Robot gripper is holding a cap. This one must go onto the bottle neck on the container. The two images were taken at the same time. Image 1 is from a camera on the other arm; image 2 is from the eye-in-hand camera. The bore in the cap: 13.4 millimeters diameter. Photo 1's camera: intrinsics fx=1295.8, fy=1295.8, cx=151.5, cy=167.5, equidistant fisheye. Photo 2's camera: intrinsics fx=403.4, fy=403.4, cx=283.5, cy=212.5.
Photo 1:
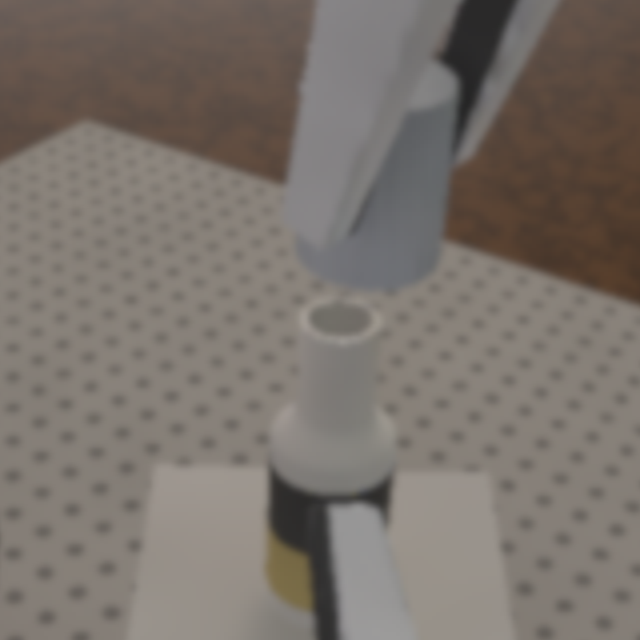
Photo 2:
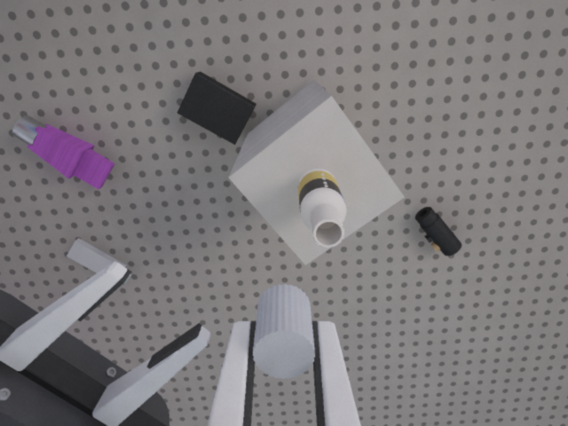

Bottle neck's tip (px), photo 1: (340, 318)
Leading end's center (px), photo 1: (367, 251)
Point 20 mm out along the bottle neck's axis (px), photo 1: (347, 196)
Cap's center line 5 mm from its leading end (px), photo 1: (370, 215)
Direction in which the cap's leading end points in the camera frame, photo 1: [0.01, 0.89, 0.47]
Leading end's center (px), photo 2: (283, 306)
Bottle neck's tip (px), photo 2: (328, 233)
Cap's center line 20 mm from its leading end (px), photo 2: (283, 348)
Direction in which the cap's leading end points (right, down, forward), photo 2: [0.00, -0.40, 0.92]
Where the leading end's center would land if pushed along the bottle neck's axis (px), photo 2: (283, 269)
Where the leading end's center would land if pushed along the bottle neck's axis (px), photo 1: (356, 414)

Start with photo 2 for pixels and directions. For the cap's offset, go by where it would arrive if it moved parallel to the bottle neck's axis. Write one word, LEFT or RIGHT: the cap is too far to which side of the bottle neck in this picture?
LEFT

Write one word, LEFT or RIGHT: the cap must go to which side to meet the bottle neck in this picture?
RIGHT

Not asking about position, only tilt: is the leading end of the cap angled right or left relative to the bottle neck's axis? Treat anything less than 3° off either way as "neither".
neither

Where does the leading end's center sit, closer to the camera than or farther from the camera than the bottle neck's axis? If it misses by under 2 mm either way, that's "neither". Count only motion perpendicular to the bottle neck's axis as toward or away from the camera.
Farther

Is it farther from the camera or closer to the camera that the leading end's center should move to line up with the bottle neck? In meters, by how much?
Closer, 0.0132 m
